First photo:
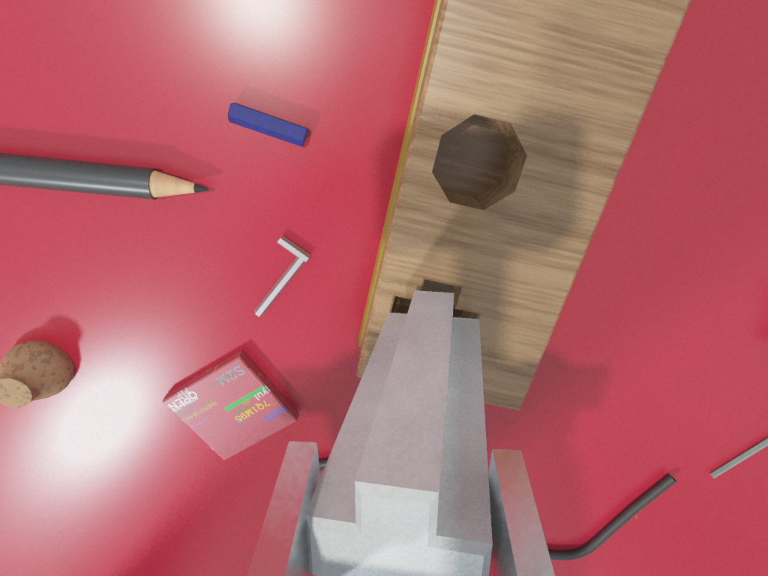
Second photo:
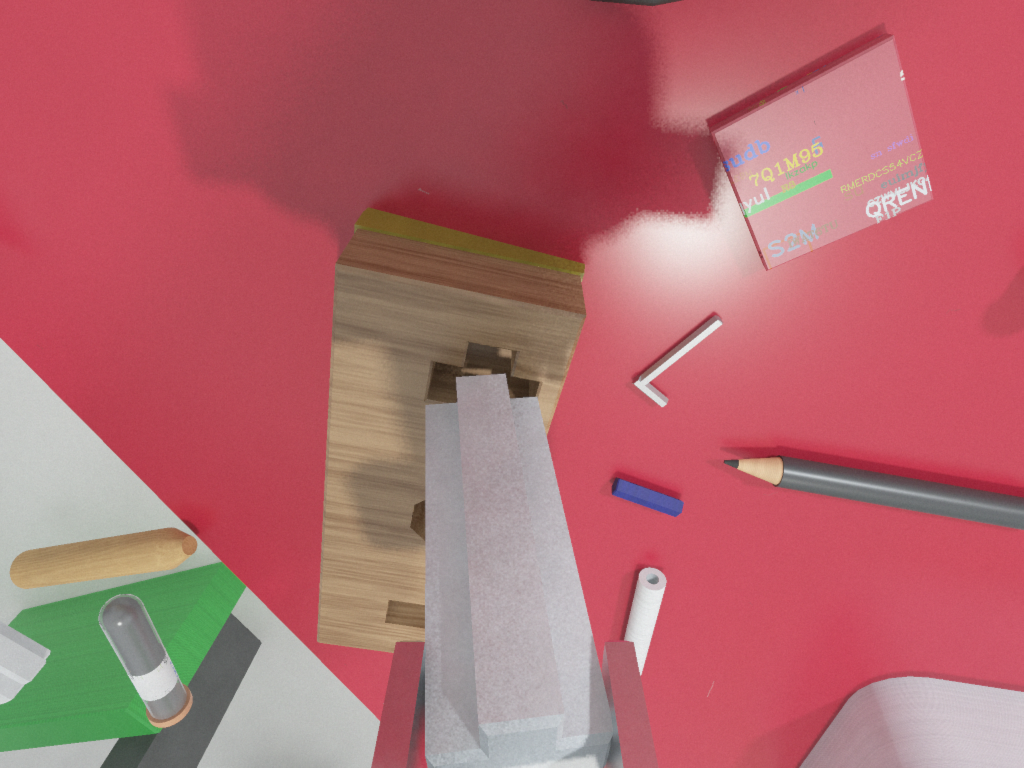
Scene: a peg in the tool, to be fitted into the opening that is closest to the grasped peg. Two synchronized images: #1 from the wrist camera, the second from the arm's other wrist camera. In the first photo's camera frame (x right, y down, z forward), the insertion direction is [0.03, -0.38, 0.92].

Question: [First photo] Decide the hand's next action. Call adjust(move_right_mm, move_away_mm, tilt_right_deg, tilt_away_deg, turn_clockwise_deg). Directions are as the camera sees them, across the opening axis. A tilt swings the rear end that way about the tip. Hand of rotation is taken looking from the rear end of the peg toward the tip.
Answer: adjust(0.3, 1.3, 7, 4, 12)
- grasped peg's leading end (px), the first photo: (432, 331)
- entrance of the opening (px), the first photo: (432, 322)
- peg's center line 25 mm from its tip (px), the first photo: (426, 370)
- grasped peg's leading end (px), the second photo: (482, 415)
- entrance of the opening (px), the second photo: (482, 392)
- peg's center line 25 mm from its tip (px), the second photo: (490, 484)
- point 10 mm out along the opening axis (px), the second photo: (480, 414)
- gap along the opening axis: 9.1 mm
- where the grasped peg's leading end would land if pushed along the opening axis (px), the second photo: (484, 395)
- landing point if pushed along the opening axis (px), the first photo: (431, 319)
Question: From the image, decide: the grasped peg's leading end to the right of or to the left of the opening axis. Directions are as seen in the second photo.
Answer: right
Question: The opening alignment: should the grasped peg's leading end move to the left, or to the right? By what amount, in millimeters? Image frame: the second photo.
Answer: 0.6 mm left
